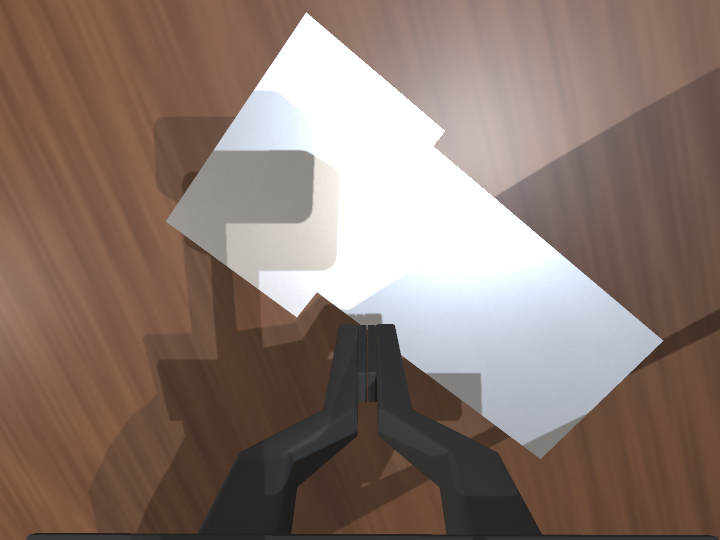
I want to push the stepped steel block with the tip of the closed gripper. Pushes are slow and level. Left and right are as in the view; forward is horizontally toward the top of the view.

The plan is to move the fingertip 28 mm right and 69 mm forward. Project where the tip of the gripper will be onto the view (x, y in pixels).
(486, 66)

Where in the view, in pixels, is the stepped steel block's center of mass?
(402, 245)

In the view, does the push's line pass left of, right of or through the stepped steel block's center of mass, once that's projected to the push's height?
Through it

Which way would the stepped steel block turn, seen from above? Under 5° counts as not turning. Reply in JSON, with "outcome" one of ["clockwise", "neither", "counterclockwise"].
{"outcome": "neither"}
